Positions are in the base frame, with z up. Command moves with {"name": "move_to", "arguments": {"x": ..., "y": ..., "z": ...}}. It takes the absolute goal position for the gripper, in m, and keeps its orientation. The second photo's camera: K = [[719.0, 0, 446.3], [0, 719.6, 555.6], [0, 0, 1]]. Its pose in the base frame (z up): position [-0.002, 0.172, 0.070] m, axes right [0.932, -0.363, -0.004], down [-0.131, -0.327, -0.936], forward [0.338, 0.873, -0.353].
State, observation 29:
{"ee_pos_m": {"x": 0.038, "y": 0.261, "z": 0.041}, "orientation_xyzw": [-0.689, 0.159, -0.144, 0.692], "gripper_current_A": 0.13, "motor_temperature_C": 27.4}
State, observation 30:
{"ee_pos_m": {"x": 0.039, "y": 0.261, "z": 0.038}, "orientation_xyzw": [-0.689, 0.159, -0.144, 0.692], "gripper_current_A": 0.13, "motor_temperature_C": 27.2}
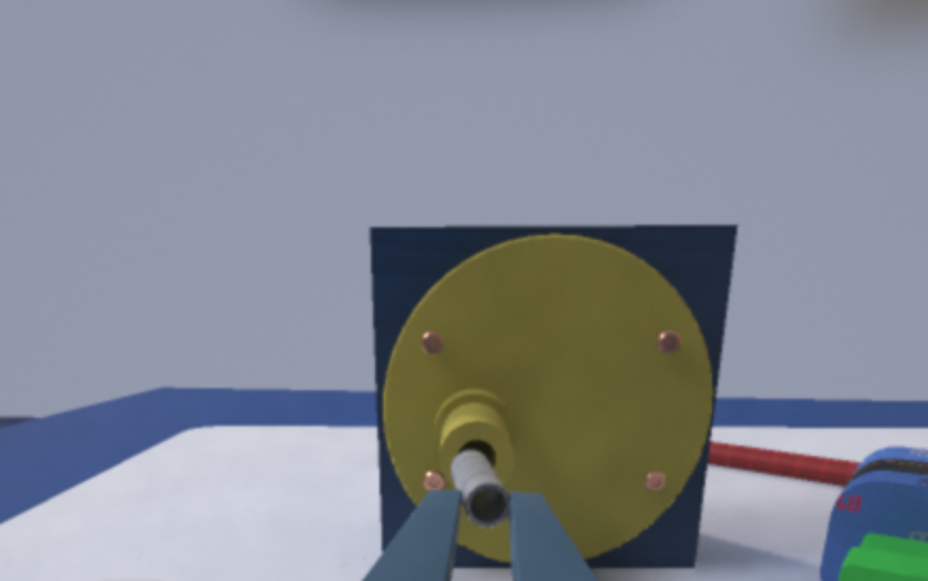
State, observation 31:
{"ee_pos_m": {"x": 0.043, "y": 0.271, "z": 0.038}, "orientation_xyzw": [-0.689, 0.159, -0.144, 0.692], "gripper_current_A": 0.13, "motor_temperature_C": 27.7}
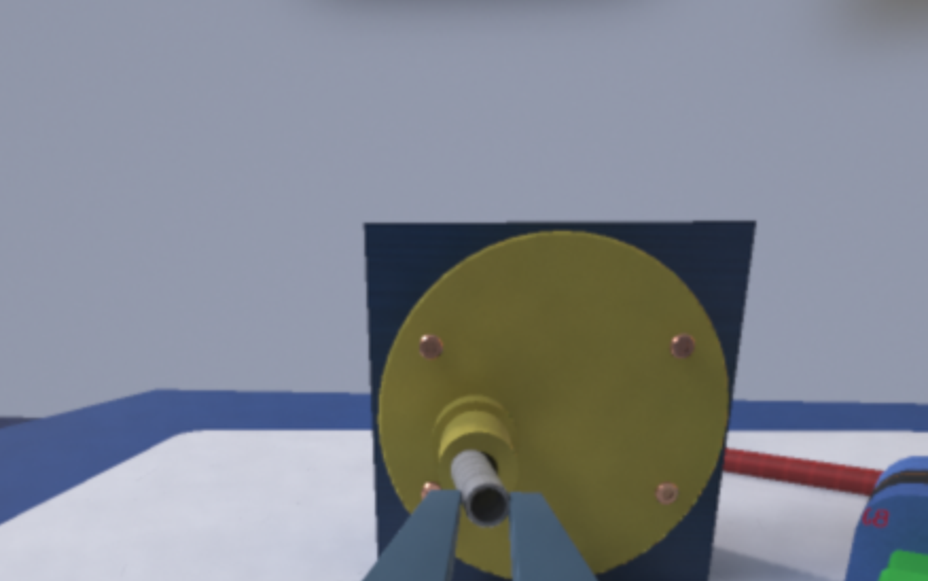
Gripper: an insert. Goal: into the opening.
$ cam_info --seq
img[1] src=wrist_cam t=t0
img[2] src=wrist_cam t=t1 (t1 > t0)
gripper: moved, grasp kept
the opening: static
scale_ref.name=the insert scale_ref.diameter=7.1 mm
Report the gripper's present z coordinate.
0.038 m

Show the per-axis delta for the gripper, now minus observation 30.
{"x": 0.004, "y": 0.010, "z": 0.000}

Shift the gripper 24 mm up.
{"name": "move_to", "arguments": {"x": 0.043, "y": 0.271, "z": 0.062}}

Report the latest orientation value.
[-0.689, 0.159, -0.144, 0.692]

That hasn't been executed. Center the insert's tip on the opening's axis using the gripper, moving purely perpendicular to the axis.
{"name": "move_to", "arguments": {"x": 0.044, "y": 0.270, "z": 0.037}}
